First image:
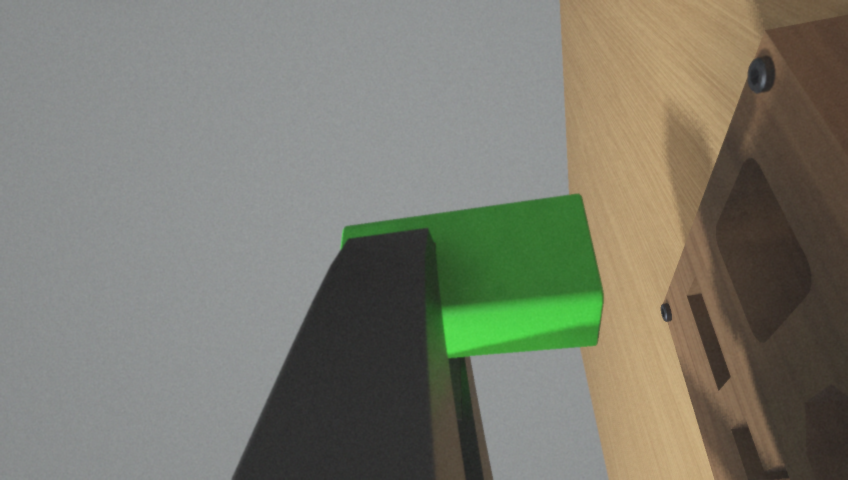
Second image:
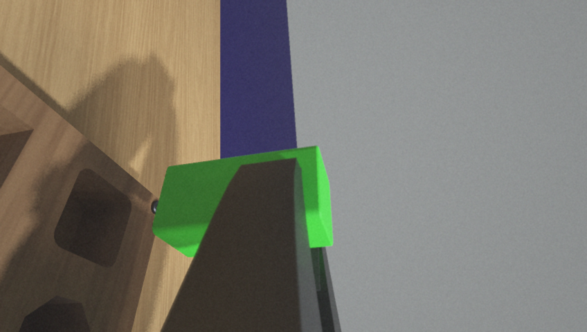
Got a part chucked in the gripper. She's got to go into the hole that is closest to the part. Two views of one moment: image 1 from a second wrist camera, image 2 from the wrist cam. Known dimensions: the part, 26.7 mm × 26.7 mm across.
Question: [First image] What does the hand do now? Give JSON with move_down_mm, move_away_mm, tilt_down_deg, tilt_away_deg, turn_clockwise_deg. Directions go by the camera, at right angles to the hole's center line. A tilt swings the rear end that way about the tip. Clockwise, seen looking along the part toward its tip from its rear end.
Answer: {"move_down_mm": -0.1, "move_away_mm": 1.1, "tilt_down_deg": 0, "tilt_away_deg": 0, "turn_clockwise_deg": 0}

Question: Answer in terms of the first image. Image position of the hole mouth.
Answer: (754, 252)

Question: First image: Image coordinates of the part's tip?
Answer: (589, 271)

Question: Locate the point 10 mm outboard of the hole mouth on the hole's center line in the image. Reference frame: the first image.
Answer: (703, 258)

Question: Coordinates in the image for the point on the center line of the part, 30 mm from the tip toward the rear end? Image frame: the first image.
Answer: (457, 285)

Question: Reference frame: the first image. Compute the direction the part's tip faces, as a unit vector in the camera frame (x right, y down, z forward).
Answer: [0.97, -0.13, -0.19]

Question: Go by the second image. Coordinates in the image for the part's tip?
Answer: (178, 212)

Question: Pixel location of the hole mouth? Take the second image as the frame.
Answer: (98, 218)

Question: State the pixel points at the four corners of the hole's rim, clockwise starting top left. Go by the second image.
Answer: (83, 163), (134, 201), (113, 271), (49, 242)

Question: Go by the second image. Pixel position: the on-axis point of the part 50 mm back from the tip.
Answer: (311, 198)

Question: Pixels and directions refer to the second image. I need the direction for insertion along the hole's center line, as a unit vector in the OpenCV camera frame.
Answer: [-0.97, 0.13, 0.19]

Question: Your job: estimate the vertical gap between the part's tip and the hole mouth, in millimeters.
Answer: 34.1 mm

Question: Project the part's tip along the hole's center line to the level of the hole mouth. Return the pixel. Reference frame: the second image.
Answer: (99, 221)

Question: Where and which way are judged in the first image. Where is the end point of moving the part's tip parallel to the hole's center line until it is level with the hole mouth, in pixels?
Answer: (757, 252)

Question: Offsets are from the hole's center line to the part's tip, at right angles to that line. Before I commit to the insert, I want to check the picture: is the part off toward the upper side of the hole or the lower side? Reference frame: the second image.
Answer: It's off toward the lower side in the picture.
